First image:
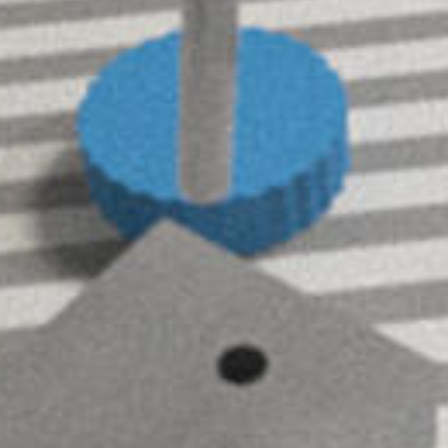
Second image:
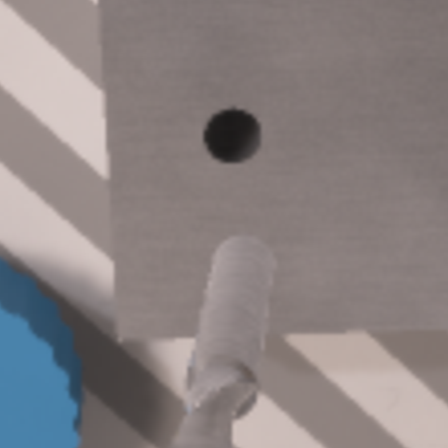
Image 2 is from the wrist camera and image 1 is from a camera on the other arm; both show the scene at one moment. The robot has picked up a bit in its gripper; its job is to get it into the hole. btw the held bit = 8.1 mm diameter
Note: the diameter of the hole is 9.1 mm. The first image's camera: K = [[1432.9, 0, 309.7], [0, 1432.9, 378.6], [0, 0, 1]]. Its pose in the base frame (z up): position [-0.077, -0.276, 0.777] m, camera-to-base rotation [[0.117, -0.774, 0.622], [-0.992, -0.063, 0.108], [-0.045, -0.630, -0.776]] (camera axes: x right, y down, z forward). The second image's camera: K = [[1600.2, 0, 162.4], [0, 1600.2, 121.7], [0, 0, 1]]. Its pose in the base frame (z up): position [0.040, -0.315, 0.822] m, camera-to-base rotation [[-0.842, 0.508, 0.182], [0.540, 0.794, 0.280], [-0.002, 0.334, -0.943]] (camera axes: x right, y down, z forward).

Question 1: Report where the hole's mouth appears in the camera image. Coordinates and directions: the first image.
(241, 365)
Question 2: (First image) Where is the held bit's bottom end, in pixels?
(203, 190)
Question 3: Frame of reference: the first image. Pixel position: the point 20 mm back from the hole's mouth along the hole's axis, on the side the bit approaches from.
(231, 286)
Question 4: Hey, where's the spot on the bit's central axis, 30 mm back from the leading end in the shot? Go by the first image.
(209, 25)
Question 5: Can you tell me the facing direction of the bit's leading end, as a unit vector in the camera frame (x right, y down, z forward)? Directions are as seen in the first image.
[-0.09, 0.65, 0.75]
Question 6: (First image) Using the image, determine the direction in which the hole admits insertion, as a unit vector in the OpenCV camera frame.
[0.04, 0.63, 0.78]
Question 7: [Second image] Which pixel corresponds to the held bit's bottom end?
(244, 261)
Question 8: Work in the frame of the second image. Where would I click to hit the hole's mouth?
(232, 136)
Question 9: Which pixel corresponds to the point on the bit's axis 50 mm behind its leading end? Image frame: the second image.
(214, 424)
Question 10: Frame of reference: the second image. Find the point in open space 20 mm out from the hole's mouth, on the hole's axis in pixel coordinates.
(238, 183)
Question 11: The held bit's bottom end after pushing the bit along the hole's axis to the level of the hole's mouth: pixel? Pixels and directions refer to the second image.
(232, 157)
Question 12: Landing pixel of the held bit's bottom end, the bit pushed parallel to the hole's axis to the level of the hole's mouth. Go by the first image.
(226, 356)
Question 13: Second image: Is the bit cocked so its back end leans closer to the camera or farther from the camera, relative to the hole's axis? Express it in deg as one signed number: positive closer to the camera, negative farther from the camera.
5
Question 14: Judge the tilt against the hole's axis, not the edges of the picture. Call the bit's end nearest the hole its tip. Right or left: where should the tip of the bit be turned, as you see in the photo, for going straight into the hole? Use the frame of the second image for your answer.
left
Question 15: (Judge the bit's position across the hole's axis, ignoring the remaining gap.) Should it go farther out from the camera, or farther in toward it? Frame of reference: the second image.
Farther in toward the camera, 3 mm.
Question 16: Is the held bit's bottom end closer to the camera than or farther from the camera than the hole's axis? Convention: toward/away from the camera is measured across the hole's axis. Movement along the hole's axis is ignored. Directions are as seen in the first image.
Farther
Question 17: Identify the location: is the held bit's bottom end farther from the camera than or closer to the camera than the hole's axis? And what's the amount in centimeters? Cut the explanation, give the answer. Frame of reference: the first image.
Farther, 0.3 cm
